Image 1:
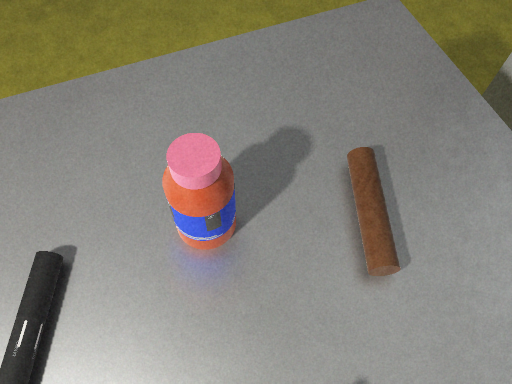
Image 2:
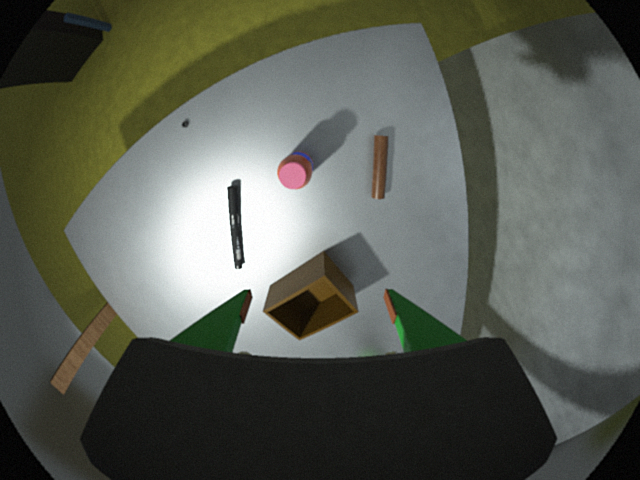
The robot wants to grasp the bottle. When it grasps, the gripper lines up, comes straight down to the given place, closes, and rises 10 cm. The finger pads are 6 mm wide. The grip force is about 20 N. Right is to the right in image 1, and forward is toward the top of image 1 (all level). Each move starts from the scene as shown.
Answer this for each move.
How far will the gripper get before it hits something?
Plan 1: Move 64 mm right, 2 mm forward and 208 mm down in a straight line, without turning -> All the way
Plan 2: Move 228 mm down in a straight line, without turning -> About 196 mm
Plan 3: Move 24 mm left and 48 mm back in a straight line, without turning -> All the way
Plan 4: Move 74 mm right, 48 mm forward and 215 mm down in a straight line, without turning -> All the way
